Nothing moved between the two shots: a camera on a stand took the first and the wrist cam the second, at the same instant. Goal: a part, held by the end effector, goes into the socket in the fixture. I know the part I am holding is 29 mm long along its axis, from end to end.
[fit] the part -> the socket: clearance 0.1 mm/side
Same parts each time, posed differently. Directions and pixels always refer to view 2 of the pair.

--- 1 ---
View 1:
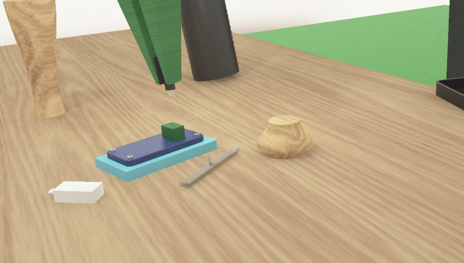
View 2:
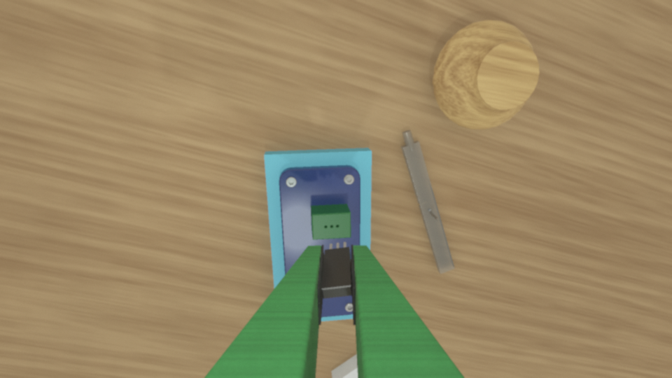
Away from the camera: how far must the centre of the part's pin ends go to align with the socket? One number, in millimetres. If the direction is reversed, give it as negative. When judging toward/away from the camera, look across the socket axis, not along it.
3
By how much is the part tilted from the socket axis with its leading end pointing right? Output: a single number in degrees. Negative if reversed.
8
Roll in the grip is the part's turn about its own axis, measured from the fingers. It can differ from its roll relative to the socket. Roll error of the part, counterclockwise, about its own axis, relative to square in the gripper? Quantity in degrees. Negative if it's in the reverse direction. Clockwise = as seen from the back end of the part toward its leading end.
7
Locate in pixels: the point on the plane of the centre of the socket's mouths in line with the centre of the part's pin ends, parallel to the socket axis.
[331, 219]
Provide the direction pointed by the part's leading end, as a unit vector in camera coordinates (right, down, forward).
[0.01, -0.34, 0.94]

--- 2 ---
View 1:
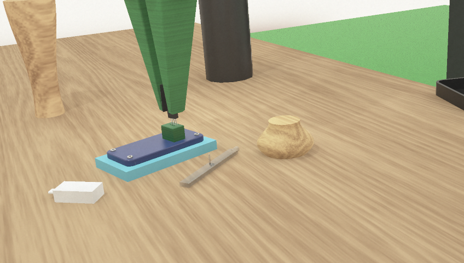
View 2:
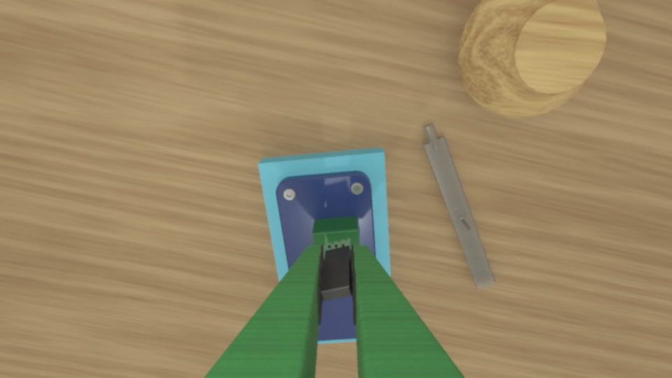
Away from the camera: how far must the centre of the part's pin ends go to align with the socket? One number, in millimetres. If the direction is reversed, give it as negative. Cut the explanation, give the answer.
2
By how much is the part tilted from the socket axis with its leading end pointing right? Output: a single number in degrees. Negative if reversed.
1
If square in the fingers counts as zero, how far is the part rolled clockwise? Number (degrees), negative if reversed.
-15
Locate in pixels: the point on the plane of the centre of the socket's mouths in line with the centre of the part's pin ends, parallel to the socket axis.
[339, 242]
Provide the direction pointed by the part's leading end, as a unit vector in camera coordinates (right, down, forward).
[0.04, -0.37, 0.93]
